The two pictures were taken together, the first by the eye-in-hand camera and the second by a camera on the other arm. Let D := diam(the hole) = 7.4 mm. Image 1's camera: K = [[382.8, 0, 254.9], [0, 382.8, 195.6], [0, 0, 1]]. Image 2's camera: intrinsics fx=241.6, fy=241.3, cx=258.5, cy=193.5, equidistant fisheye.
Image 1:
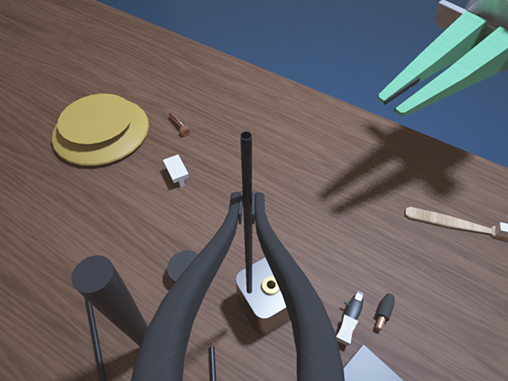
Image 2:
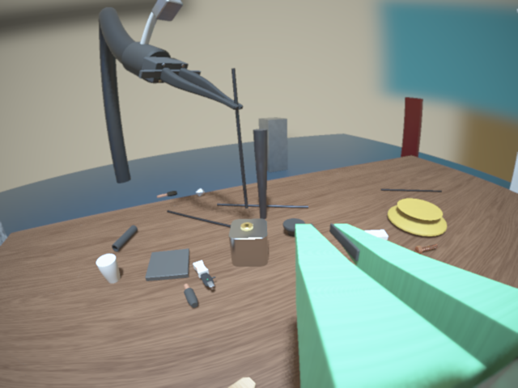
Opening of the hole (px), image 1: [271, 284]
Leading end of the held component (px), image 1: [249, 290]
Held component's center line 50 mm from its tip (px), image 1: [248, 262]
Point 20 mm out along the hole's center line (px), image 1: [272, 273]
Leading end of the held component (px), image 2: [246, 207]
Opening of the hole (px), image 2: [246, 225]
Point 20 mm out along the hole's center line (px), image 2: [245, 210]
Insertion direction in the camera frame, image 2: [0.04, 0.93, 0.38]
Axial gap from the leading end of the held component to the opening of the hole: 13.4 mm
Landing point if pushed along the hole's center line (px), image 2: [247, 217]
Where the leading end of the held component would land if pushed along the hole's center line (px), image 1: [249, 297]

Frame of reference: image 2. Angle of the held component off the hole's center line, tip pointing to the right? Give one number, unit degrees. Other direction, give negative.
2

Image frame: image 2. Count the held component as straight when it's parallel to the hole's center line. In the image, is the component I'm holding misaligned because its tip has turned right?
Yes

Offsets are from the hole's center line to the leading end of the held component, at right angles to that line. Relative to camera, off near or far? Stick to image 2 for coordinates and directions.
Far

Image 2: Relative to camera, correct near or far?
Near

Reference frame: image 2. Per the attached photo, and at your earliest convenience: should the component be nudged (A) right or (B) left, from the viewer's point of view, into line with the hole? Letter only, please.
B

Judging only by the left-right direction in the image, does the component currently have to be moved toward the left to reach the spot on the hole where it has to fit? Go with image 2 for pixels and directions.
Yes

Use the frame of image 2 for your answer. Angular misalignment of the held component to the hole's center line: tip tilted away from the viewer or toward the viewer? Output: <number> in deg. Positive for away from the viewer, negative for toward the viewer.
-1

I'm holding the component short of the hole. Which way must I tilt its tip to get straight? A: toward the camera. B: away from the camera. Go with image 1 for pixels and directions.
A

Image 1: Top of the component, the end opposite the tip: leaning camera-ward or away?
Camera-ward
